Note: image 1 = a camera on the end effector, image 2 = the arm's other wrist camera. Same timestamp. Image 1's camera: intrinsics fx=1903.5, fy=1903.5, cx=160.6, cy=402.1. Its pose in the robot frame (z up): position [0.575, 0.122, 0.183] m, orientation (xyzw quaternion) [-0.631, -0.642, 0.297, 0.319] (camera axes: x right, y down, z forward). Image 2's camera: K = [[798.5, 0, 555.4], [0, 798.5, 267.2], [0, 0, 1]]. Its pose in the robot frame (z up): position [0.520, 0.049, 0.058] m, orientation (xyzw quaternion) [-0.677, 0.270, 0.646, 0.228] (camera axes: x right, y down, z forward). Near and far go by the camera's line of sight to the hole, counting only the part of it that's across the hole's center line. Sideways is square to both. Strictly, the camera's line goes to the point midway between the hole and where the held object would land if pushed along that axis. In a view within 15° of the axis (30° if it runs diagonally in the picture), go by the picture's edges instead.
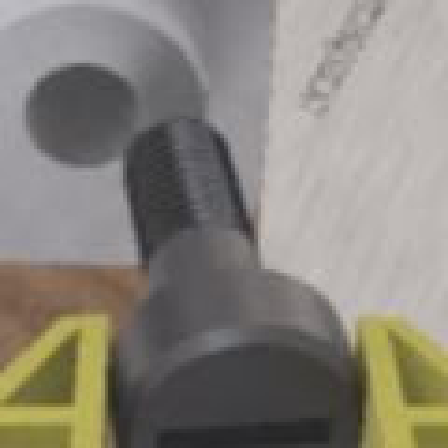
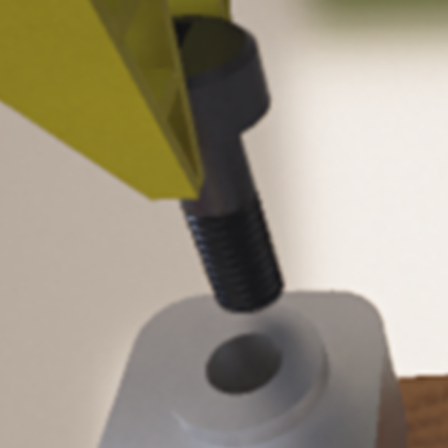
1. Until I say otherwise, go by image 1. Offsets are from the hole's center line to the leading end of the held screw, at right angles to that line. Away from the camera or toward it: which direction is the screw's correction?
Toward the camera.
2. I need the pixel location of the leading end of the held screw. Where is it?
x=175, y=162
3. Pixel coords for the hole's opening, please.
x=83, y=117
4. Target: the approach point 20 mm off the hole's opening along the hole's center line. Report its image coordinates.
x=75, y=238
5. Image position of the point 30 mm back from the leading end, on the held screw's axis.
x=226, y=365
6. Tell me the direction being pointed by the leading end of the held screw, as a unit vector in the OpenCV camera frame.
[-0.12, -0.62, 0.78]
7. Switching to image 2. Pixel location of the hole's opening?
x=244, y=363
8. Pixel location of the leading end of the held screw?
x=251, y=292
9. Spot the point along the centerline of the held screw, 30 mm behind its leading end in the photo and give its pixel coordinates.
x=191, y=112
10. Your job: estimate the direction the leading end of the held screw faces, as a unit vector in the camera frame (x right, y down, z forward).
[-0.01, 0.75, 0.66]
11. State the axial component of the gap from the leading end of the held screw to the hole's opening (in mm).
5.8 mm
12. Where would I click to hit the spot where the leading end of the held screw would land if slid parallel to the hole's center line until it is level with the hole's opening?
x=261, y=316
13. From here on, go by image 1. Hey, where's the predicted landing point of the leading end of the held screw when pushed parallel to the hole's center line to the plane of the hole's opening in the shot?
x=175, y=129
